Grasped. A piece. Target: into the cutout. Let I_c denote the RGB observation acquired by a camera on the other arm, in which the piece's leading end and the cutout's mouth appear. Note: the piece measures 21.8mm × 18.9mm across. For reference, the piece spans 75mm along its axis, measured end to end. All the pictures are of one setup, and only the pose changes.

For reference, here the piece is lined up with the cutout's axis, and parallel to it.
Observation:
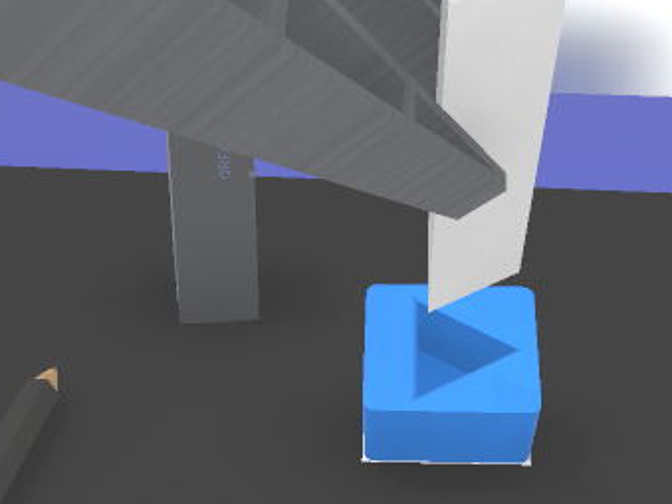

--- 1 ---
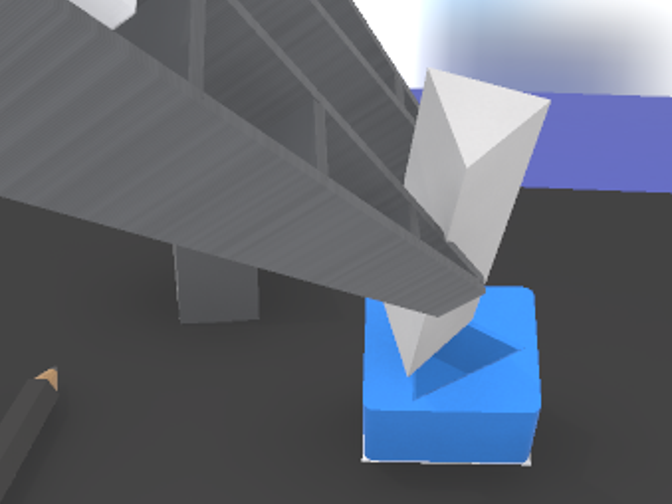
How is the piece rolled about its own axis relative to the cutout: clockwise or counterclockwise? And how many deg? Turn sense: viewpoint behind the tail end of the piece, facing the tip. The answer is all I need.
18° counterclockwise
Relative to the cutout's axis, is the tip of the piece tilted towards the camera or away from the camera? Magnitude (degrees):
6° away
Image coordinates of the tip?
[420, 330]
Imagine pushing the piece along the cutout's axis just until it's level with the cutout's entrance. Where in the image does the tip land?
[420, 336]
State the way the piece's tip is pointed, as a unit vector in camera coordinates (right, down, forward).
[-0.11, 0.45, 0.88]
